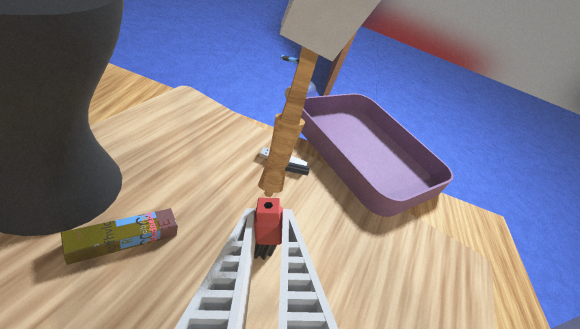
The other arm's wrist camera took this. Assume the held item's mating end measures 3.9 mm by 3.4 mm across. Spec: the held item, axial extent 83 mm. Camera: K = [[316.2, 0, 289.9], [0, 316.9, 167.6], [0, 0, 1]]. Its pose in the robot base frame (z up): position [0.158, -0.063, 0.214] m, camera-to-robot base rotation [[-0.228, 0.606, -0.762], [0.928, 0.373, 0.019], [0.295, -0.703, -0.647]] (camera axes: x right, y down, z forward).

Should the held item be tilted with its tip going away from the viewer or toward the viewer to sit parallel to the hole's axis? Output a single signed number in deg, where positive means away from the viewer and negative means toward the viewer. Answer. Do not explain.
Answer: 1
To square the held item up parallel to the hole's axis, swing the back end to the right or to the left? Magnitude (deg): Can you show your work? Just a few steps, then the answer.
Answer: Tip at (268, 194)
50 mm back along its center line: (296, 96)
If it were straight, that would be at (264, 94)
The difference has a component of 32.8 px to the right
At about 2.91 px/mm, that's 32.8 / 2.91 = 11.3 mm
Its back end leans asin(11.3 / 50) = 13° that way, so its tip points to the left
Answer: left, 13°
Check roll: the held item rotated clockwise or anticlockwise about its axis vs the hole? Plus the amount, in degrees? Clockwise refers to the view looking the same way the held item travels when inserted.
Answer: Unclear from this view: somewhere between 11° clockwise and 25° anticlockwise. I'd look again from closer, or from another side.
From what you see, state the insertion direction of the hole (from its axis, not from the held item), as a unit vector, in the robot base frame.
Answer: [-0.07, 0.27, -0.96]
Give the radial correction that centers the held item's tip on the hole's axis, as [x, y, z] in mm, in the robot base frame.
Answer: [0.1, -0.1, 0.0]
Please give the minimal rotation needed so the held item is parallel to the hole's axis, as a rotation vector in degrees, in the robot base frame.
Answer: [12, 5, 0]
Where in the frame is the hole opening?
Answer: (268, 205)
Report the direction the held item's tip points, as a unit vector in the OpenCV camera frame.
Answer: [-0.24, 0.73, 0.64]
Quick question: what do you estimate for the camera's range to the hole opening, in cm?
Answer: 14.8 cm
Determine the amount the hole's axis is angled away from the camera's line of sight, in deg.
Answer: 41°
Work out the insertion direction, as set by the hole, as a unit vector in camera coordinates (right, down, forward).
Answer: [-0.02, 0.73, 0.68]
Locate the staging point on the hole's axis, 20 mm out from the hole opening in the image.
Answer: (267, 174)
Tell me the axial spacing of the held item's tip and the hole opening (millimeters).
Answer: 7.3 mm
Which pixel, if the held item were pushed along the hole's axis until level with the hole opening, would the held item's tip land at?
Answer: (268, 205)
